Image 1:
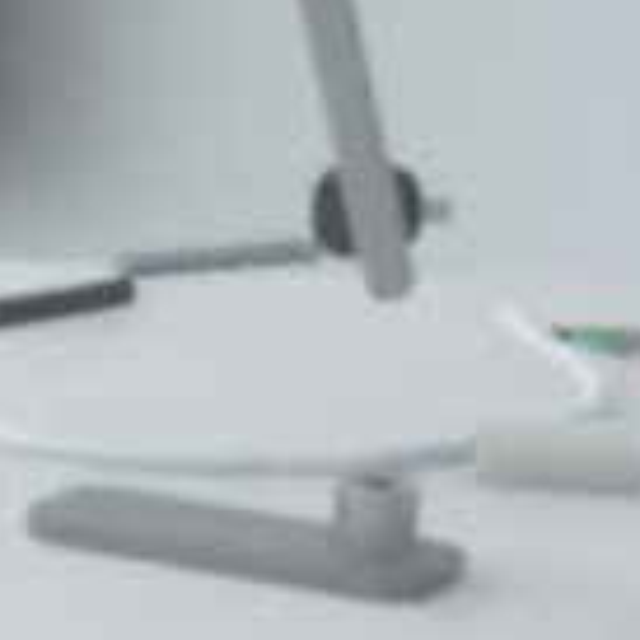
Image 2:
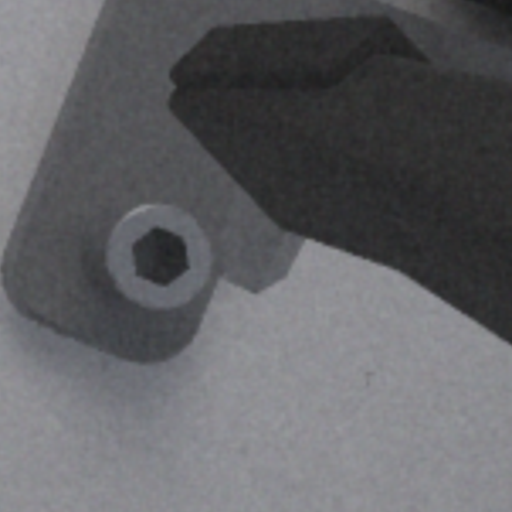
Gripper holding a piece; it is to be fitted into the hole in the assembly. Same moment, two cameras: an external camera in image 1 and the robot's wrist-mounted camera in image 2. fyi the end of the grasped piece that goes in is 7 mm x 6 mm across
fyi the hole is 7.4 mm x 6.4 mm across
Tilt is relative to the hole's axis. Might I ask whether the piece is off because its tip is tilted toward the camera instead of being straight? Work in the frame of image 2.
No
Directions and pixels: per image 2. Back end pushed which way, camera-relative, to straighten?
Away from the camera.
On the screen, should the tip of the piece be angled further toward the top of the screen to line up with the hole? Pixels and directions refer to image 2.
Yes
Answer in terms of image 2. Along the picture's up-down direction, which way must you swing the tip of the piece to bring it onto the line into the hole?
Upward
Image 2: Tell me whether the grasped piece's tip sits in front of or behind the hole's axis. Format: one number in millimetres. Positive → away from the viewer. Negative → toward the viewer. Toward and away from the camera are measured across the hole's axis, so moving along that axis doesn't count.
-2.3
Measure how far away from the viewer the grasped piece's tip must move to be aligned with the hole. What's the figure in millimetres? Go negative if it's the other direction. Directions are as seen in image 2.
2.3
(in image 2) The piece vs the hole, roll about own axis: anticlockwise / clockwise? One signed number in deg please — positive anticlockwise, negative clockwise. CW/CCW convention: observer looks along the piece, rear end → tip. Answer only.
-7
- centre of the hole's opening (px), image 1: (379, 484)
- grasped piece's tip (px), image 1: (392, 292)
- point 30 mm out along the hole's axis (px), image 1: (399, 274)
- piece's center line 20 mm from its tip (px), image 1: (363, 162)
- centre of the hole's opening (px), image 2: (160, 256)
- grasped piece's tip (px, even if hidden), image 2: (251, 262)
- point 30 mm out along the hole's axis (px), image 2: (283, 270)
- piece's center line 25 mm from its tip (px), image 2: (282, 192)
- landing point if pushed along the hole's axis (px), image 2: (141, 250)
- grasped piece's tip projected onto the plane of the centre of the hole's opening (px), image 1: (374, 487)
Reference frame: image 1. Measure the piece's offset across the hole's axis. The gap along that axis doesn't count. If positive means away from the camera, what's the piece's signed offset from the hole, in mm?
-2.3 mm
